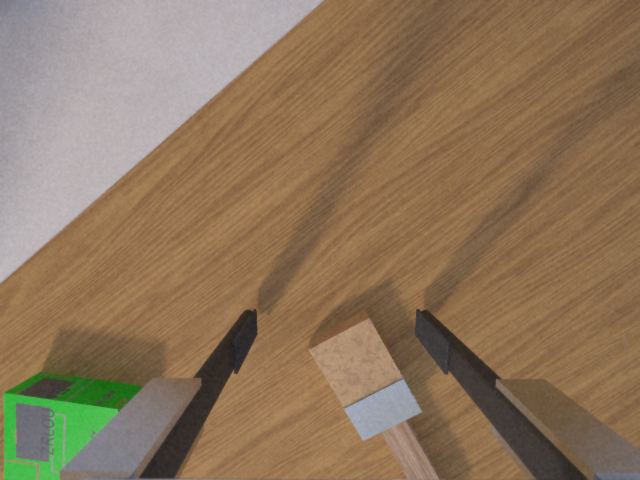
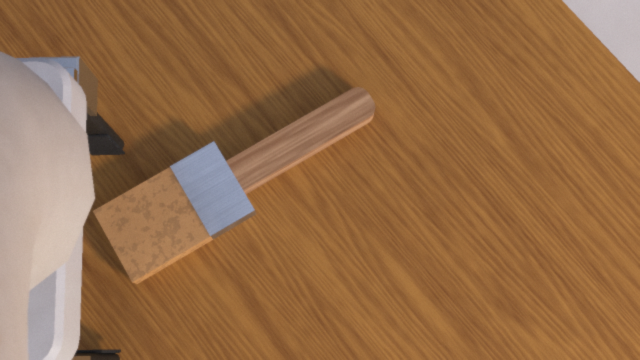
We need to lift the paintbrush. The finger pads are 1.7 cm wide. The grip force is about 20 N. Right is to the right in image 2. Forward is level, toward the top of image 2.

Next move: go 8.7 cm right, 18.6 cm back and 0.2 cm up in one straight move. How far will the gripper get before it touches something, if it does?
About 2.1 cm
